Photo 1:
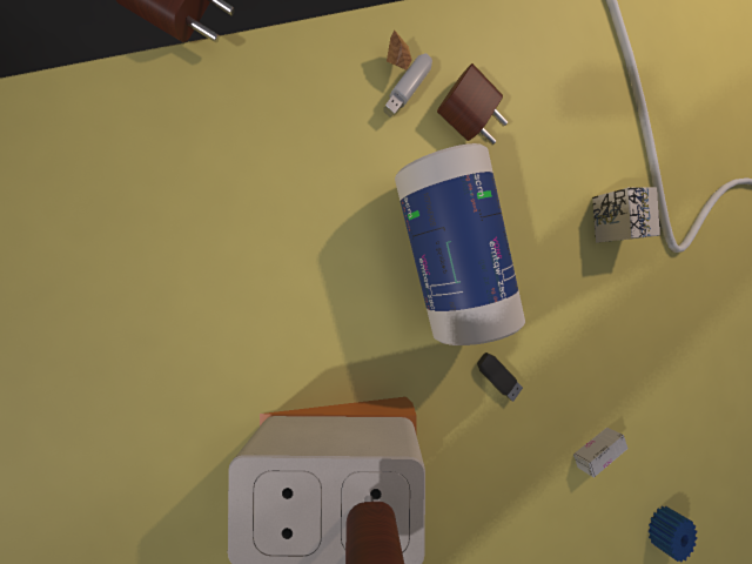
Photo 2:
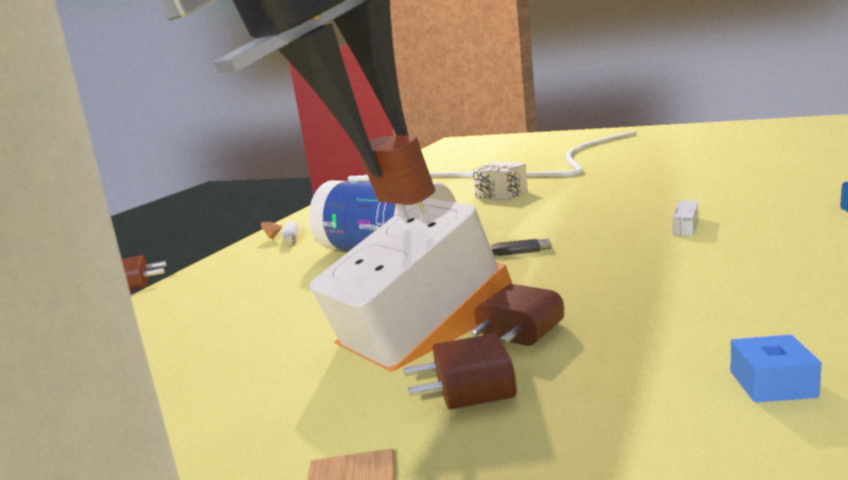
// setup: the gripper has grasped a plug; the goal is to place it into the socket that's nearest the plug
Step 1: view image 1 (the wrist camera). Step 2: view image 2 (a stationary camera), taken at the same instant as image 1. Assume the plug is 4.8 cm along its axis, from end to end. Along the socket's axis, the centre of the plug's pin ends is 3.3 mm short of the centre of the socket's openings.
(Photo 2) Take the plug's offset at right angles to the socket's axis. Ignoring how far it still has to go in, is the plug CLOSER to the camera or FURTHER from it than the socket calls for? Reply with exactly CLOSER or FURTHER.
CLOSER
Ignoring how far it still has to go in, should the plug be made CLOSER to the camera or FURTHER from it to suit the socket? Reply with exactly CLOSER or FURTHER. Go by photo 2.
FURTHER
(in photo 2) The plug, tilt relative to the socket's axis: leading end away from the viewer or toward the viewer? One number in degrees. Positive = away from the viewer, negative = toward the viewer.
-5
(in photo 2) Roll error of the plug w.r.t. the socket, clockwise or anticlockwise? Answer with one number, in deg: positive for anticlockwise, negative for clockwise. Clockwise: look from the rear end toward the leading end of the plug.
1
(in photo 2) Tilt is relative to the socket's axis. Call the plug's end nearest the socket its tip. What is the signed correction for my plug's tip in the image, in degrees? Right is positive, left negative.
3°
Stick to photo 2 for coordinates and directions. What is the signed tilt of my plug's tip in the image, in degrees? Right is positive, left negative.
-3°
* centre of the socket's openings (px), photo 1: [375, 514]
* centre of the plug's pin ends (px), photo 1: [368, 520]
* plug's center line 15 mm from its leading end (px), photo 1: [370, 547]
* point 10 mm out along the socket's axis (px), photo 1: [375, 531]
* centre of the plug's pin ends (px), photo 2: [415, 220]
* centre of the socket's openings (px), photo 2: [421, 222]
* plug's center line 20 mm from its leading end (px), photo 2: [403, 189]
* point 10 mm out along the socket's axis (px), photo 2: [414, 208]
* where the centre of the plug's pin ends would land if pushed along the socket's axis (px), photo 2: [417, 225]
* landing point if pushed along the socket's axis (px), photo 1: [368, 514]
